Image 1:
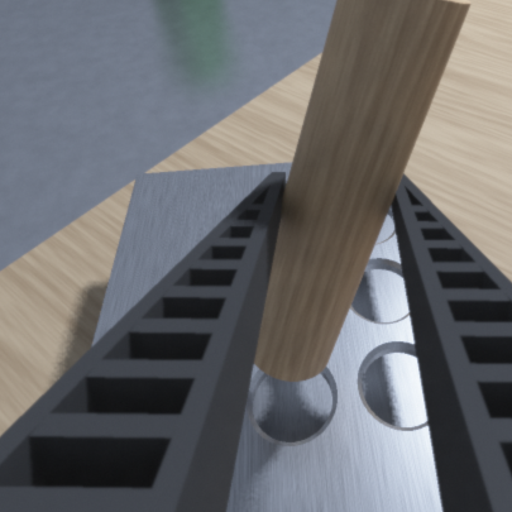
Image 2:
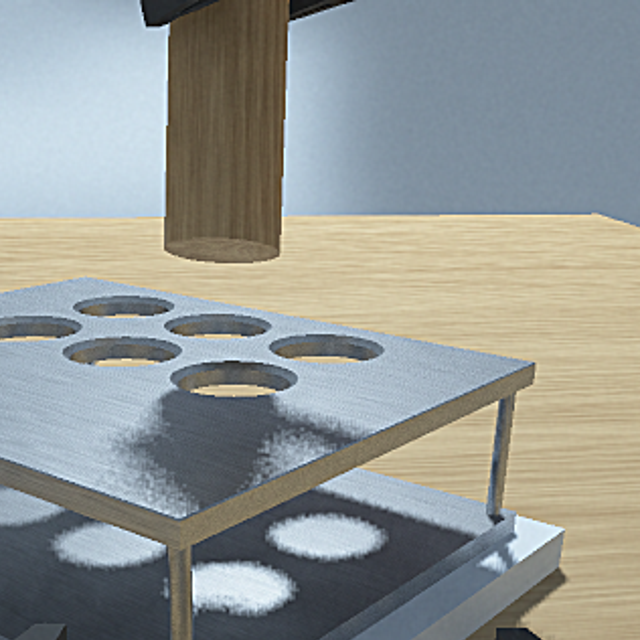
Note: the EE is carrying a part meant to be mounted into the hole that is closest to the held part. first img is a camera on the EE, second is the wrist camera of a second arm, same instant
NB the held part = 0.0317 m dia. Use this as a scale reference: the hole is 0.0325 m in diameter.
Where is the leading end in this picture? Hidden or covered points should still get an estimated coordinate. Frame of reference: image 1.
[288, 343]
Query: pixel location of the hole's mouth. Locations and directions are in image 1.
[292, 396]
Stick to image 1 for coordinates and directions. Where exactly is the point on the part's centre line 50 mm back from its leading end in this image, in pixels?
[324, 234]
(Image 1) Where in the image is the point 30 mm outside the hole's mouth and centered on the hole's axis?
[287, 361]
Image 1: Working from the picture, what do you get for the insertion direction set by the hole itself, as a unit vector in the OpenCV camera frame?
[0.00, 0.74, 0.67]
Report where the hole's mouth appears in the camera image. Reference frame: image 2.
[234, 377]
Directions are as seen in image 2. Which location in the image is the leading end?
[222, 251]
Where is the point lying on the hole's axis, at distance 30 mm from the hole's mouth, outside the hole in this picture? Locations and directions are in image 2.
[233, 268]
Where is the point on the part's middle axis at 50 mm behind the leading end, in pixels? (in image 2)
[227, 57]
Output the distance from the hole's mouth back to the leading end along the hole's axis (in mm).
33.9 mm
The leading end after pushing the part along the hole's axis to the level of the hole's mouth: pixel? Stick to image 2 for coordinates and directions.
[223, 374]
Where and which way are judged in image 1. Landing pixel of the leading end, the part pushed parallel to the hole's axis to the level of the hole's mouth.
[293, 384]
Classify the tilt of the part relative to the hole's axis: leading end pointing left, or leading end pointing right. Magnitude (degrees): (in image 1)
Left, 18°
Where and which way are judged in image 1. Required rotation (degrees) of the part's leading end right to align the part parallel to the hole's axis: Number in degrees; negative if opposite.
18
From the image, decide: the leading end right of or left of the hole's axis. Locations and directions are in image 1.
Right
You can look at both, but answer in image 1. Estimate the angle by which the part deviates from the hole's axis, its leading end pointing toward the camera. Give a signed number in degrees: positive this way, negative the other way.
11
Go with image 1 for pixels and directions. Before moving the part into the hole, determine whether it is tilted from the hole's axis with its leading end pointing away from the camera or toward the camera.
Toward
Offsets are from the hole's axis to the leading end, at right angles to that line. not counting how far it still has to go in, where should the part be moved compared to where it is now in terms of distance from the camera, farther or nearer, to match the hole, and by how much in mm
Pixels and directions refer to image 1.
nearer, 4.7 mm
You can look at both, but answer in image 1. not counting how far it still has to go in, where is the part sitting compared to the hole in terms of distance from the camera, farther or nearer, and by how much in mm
farther, 4.7 mm
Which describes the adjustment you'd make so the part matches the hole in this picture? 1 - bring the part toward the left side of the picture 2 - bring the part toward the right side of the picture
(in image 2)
2
